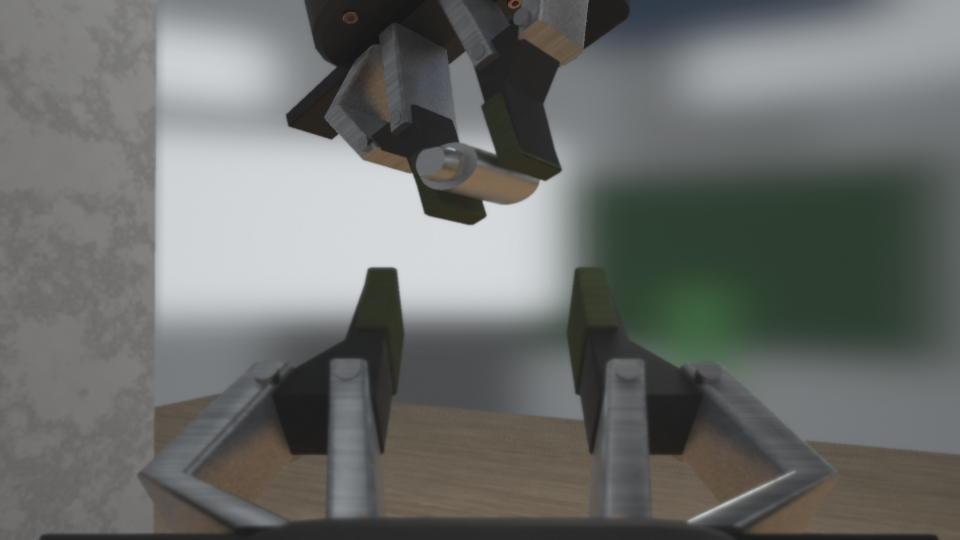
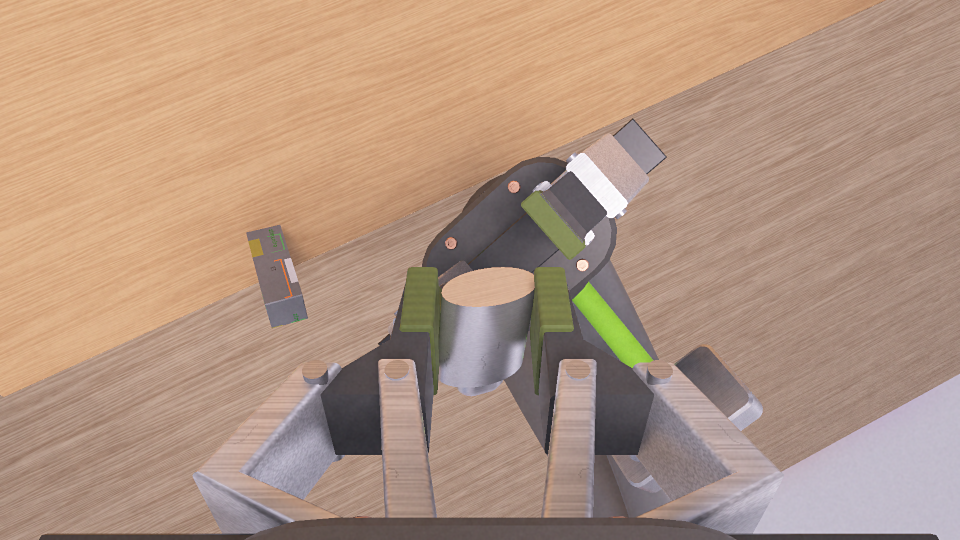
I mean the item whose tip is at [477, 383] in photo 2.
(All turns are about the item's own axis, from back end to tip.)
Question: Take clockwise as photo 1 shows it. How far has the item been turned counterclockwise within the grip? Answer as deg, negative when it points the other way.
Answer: -24
